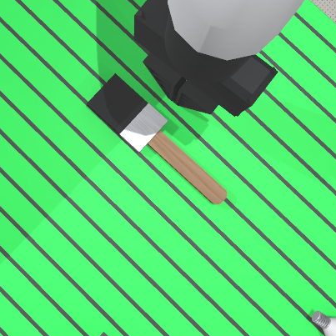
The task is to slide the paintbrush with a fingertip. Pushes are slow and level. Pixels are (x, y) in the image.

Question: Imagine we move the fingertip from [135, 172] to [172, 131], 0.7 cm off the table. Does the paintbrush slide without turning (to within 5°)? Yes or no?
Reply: No
